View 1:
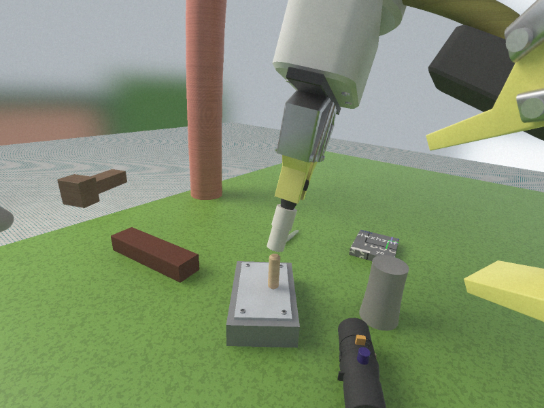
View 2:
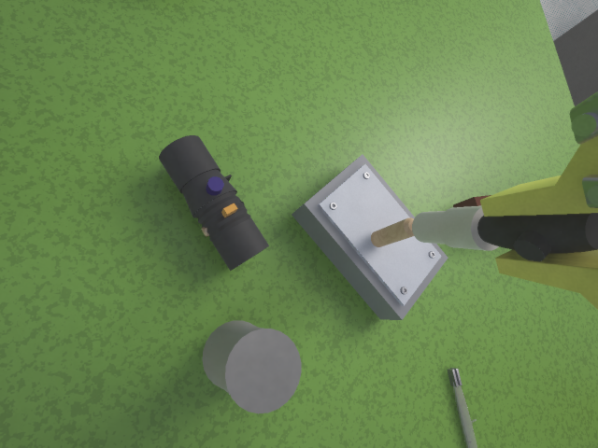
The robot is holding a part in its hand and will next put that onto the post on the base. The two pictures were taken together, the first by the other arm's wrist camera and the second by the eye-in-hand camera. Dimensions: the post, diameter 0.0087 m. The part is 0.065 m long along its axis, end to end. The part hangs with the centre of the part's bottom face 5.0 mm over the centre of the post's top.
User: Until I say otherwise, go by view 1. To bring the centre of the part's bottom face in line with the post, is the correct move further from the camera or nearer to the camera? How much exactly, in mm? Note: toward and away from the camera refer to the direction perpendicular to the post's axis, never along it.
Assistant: Nearer, 2 mm

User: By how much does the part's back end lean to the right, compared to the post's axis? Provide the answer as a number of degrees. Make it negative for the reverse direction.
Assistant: 12

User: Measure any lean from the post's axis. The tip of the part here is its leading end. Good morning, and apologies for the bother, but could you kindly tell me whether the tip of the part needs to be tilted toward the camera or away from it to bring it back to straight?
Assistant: Away

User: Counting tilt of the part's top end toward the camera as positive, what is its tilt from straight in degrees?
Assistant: -9°

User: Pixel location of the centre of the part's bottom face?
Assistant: (275, 248)

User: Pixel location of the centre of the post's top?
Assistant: (274, 255)

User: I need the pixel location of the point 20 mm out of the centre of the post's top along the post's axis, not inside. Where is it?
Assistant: (276, 232)

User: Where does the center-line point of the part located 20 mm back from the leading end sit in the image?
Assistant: (282, 224)

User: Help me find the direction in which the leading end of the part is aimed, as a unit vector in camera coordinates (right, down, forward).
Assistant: [-0.26, 0.94, 0.22]

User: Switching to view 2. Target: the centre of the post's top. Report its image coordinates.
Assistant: (413, 226)

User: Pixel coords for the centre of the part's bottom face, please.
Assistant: (424, 227)

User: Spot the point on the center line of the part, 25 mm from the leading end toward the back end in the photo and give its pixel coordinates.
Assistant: (469, 227)

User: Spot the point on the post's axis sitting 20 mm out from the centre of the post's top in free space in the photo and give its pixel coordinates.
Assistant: (447, 213)

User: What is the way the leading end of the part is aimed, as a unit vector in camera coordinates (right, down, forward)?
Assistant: [-0.30, 0.00, 0.96]

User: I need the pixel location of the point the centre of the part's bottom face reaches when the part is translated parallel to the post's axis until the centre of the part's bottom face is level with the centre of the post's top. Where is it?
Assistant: (416, 229)

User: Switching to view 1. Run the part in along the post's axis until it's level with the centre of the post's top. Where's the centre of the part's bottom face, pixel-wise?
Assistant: (274, 253)

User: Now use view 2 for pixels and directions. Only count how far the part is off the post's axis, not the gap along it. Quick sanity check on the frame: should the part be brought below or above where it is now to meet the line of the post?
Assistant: Above

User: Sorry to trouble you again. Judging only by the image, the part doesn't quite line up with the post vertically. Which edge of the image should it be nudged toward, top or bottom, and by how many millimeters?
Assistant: Top, 2 mm

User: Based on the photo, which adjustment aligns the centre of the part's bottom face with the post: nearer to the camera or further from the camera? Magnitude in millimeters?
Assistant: Nearer, 1 mm

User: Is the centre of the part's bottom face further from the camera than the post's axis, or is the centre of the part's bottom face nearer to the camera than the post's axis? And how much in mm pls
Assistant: Further, 1 mm
